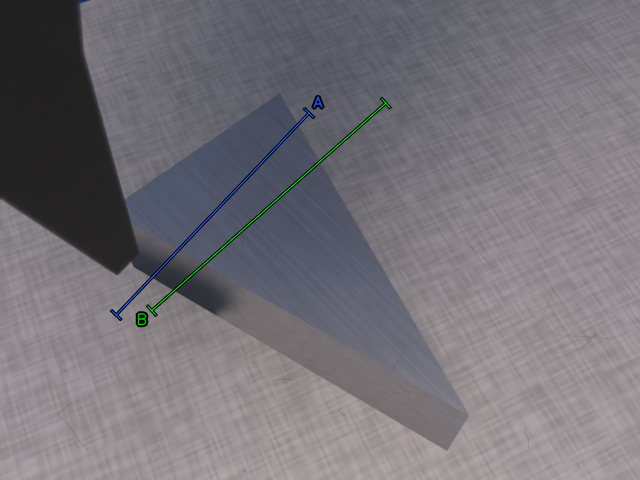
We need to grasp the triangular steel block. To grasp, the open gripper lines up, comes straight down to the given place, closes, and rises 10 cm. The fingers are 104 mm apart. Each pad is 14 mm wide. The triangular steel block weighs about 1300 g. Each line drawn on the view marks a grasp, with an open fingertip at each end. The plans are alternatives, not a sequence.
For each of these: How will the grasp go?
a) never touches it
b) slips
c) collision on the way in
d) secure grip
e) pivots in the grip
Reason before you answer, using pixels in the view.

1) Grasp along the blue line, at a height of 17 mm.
Open fingertips: (116, 315) and (309, 113)
Way in: clear.
The fingers overlap it by 22 mm from their tips.
Width at the pads: 69 mm
Once gripped, the pads press on it head-on.
Weight: about 1300 g
Center of mass: (279, 256), 33 mm horizontally from the middle of where it's gripped
That's more twist than the pads can resist.
Answer: e

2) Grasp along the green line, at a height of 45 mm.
Open fingertips: (151, 310) and (385, 103)
Way in: clear.
Between the pads: nothing. They close 6 mm short of it.
Answer: a
